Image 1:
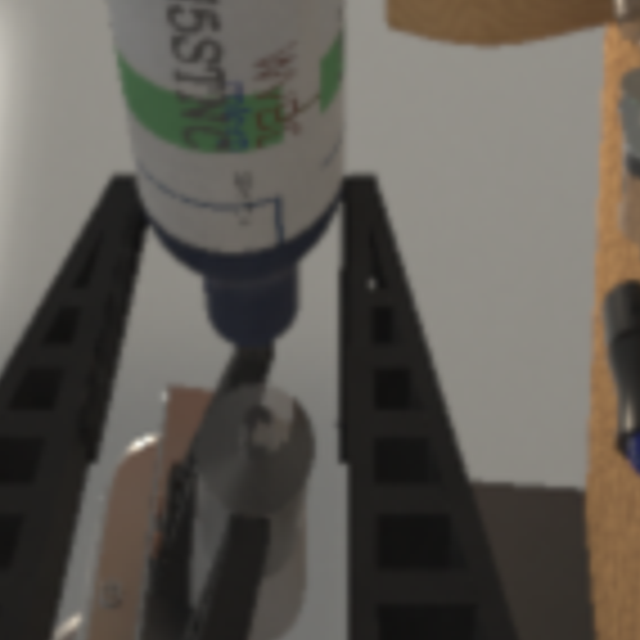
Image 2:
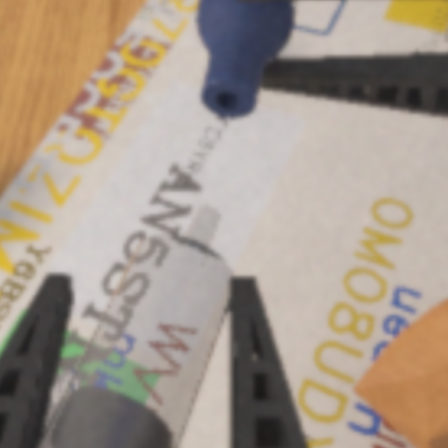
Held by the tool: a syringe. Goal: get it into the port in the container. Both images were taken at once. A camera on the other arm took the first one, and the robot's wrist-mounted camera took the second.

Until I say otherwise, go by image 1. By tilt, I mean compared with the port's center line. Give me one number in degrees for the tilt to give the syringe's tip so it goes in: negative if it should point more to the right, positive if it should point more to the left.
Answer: +3°

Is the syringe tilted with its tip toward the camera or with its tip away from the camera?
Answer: It's tilted 10° with its tip toward the camera.

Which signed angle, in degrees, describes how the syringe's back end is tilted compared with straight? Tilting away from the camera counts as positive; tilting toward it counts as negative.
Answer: +10°
